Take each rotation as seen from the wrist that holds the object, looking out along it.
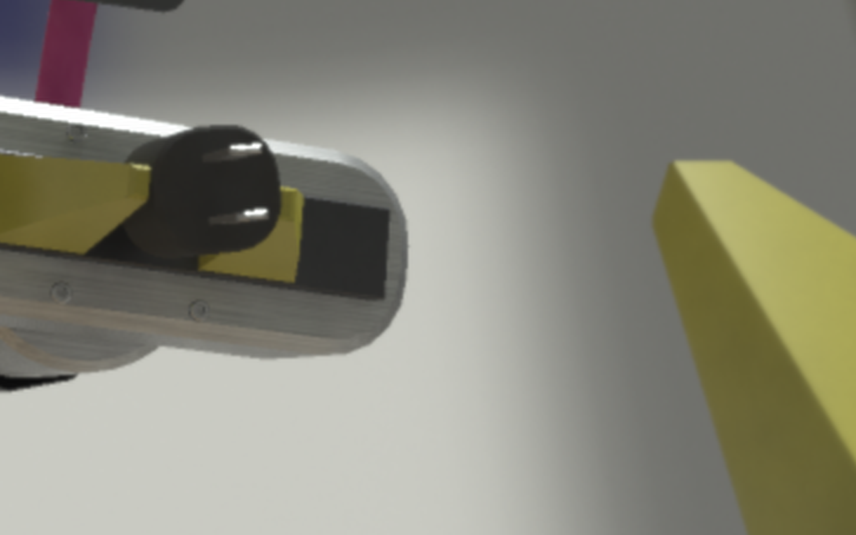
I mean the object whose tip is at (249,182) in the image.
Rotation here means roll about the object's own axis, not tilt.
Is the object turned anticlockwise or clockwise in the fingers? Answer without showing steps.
Clockwise
